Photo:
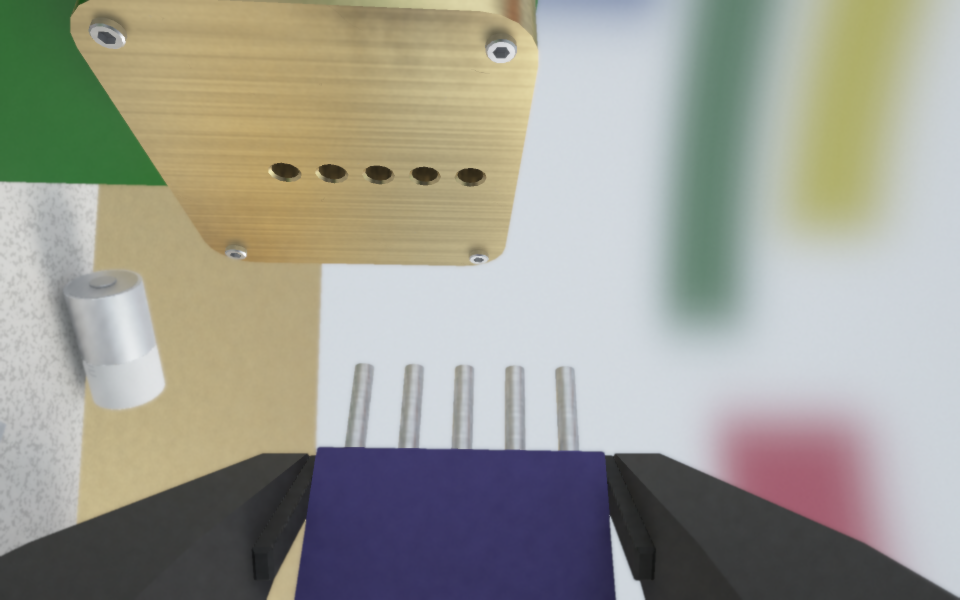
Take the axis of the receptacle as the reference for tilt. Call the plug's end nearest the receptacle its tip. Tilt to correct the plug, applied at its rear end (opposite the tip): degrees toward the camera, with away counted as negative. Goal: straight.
-6°
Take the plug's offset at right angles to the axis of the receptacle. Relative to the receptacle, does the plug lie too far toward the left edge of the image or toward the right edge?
It lies too far toward the right edge.
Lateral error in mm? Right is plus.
15.4 mm
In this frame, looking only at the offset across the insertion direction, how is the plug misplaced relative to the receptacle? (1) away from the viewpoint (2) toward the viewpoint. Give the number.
1
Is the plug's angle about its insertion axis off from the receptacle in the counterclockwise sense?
Yes.
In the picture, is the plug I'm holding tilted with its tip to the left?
No
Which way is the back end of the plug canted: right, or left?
It's canted left.
